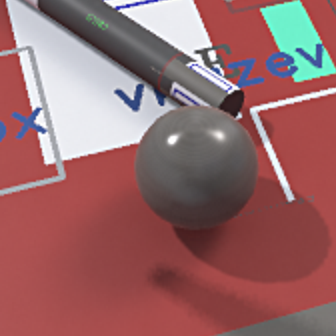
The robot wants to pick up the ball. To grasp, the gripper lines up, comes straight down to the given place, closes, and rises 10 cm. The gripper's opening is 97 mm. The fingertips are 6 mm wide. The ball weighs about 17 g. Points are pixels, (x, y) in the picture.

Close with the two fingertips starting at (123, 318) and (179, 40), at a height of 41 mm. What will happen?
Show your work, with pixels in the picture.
Way in: clear.
Between the pads: nothing. They close 4 mm short of it.
Answer: The fingers miss it, and close on air.
